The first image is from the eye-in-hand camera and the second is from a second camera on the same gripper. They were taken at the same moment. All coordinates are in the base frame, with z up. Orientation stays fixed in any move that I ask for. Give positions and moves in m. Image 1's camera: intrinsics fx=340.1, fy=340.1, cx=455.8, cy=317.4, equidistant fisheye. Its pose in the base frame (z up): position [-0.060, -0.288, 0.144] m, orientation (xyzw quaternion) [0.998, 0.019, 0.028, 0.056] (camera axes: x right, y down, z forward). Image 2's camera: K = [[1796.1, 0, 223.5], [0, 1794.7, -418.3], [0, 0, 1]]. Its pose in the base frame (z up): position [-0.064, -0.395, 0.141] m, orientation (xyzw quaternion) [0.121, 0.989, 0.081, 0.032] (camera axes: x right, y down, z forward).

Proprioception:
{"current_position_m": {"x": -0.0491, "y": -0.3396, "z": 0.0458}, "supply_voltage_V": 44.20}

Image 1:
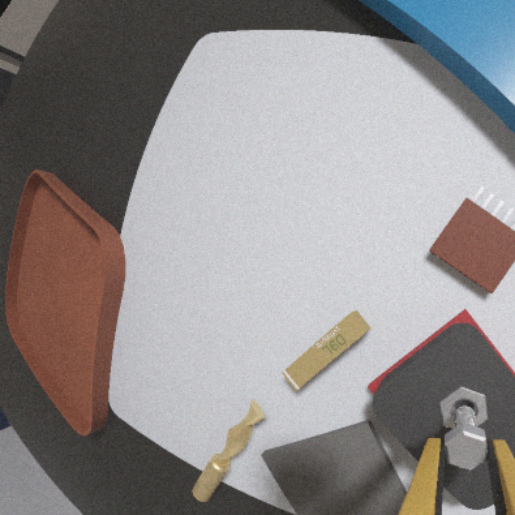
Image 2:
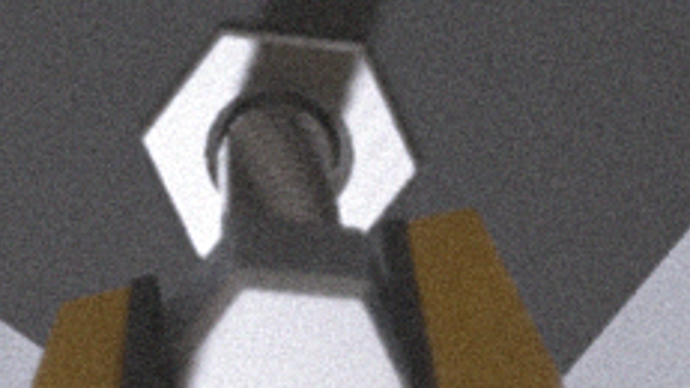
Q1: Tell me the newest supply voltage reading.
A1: 44.20 V
